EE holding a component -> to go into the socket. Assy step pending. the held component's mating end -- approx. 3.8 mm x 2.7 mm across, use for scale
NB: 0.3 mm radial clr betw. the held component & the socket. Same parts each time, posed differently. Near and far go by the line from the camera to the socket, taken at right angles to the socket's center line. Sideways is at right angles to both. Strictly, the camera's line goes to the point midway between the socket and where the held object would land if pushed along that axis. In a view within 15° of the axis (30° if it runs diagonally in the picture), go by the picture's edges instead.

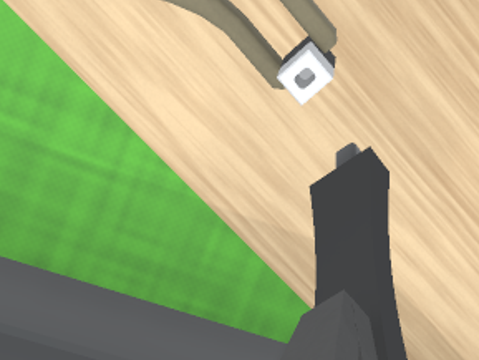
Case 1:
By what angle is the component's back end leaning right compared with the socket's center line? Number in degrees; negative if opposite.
2
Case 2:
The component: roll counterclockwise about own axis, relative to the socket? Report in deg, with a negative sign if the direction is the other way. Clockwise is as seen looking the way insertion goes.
-5
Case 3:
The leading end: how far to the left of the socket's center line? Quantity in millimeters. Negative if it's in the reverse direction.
-10.3
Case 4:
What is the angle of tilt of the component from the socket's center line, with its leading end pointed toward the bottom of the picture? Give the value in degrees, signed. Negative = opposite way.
-8
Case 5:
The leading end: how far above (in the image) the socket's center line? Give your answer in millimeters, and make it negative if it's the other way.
2.1

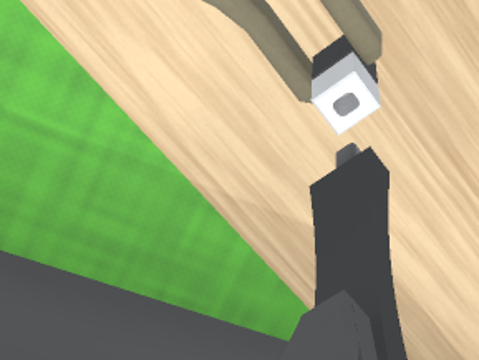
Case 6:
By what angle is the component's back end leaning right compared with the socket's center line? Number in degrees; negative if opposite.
0
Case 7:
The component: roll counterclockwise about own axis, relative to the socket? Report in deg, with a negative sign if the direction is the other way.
0
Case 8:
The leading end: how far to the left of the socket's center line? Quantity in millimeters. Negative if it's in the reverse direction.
0.0
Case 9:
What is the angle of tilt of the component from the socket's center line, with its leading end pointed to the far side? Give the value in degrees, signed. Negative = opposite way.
0
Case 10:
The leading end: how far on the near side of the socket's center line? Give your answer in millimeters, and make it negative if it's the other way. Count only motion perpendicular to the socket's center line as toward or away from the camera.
0.0

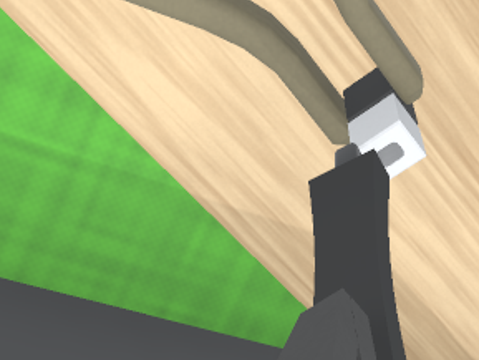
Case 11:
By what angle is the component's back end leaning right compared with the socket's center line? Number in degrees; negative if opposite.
-2
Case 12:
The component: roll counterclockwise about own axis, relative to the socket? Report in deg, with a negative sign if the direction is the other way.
-8
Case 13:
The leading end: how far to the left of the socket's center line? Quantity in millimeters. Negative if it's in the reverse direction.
6.5
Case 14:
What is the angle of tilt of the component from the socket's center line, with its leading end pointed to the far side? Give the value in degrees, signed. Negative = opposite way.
4
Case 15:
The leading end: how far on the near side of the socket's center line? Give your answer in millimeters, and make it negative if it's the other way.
2.9

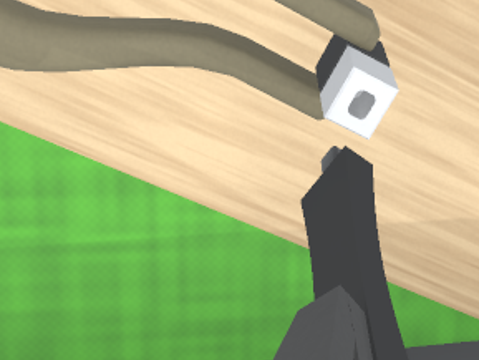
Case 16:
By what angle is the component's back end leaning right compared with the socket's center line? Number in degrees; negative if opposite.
-1
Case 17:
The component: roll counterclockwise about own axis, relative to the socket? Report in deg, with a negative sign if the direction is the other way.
-8
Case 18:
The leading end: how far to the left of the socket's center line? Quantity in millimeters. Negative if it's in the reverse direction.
6.0
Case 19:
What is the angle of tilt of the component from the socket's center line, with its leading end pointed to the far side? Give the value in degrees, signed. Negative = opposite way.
1
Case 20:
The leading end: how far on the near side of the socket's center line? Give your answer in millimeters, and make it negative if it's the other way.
-7.2

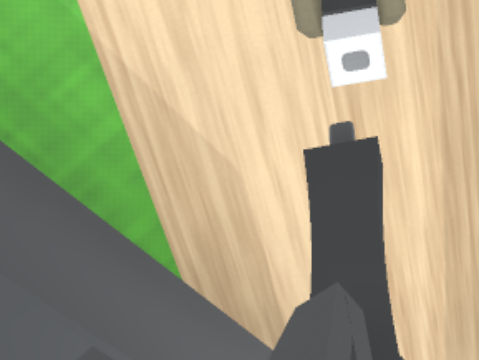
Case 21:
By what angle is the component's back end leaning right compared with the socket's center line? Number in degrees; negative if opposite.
0
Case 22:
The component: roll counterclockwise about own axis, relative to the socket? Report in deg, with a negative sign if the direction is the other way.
1
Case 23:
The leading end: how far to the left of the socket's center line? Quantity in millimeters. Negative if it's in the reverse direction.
3.1
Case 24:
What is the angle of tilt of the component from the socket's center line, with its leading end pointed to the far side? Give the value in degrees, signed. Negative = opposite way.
3
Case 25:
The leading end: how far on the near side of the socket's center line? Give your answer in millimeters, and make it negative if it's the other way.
-5.0

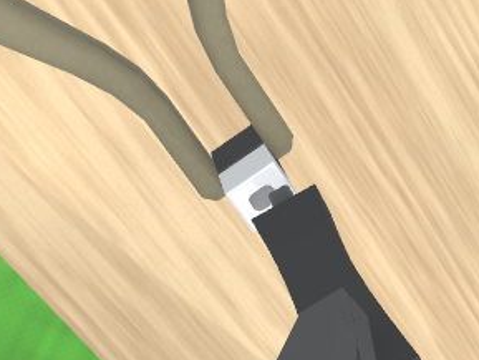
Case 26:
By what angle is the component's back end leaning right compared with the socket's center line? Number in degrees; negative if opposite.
0
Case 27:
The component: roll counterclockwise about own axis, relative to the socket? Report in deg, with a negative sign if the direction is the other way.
-5
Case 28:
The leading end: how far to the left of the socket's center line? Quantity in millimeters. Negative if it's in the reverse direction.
-2.7
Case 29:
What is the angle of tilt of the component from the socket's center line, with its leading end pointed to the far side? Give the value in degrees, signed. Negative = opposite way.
0

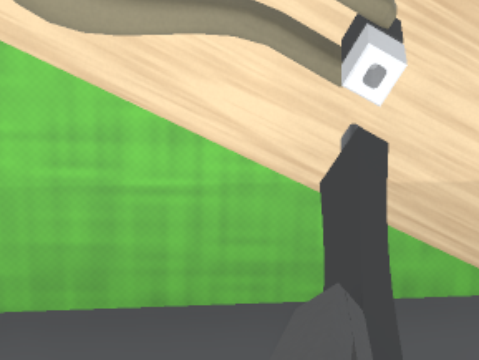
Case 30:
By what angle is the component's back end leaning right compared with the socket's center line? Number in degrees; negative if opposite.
0
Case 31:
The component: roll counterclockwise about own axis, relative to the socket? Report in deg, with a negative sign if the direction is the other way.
-1
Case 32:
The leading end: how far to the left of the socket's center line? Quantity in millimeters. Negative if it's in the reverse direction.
4.1
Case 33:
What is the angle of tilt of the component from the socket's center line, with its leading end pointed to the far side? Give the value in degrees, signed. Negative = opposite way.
-1
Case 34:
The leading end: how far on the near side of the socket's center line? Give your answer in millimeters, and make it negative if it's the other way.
2.2

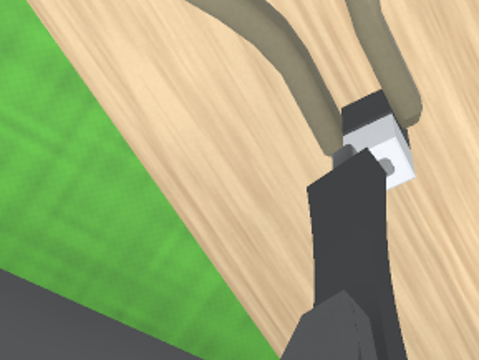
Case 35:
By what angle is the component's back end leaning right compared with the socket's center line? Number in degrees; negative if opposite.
0
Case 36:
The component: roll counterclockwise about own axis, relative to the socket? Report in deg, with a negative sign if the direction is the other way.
9
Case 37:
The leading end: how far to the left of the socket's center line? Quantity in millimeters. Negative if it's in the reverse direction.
5.4
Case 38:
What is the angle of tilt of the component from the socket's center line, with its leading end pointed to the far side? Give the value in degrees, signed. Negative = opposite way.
0
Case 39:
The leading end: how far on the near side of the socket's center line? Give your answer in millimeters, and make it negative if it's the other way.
4.8
